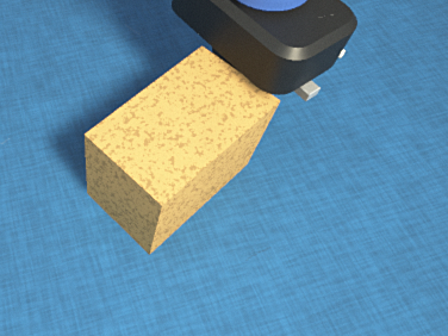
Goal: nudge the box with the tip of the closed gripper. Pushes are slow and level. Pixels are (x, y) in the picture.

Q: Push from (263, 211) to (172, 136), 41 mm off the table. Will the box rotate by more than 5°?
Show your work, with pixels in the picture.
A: In the picture, it goes mostly left.
The center of mass is at (175, 151). Projected to the push's height, it's at (178, 141).
The push's line passes through the center of mass.
Pushing left, through the center of mass, slides it with almost no turn.
Answer: No.
